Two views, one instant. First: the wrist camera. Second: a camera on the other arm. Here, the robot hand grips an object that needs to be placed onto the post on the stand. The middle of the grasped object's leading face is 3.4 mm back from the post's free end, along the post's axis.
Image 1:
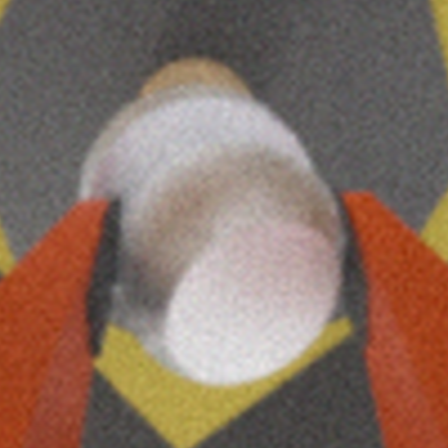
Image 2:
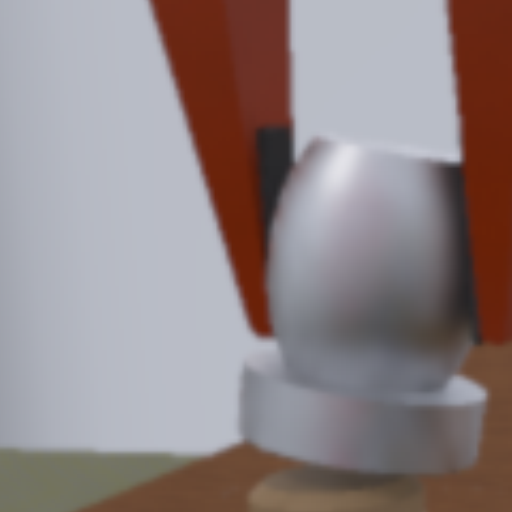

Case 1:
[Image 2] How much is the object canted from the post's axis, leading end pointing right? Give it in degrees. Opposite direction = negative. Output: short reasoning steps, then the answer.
Leading end at [357, 444]
30 mm back along its center line: [386, 230]
If it were straight, that would be at [340, 226]
The difference has a component of 45.3 px right
At about 7.6 px/mm, that's 45.3 / 7.6 = 6.0 mm
Its back end leans asin(6.0 / 30) = 12° that way, so its leading end points left
=> -12
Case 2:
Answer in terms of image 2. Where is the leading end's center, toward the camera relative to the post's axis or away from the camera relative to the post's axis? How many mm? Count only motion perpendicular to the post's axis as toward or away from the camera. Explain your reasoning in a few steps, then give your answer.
Image 2: leading end at [357, 444], post at [335, 477]
Image 1: leading end at [192, 191], post at [189, 216]
Let g be the gap along the axis, d the offset away from image 2's camera, and s the offset to the right in image 2
s ≈ 3.3 mm
In image 2 it looks 4.3 mm out along the axis: 0.98 g + 0.21 d = 4.3
In image 1 it looks -3.8 mm out along the axis: 0.4 g - 0.76 d - 0.51 s = -3.8
Solving: g = 3.4 mm, d = 4.6 mm
=> Away, 4.6 mm
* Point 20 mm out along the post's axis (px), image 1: [186, 276]
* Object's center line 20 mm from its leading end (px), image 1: [218, 238]
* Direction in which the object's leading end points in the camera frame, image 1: [-0.23, -0.23, 0.94]
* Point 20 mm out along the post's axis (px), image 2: [323, 331]
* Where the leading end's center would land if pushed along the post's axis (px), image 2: [359, 468]
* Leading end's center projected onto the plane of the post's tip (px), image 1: [193, 182]
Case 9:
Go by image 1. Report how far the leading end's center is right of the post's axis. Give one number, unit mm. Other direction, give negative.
0.3
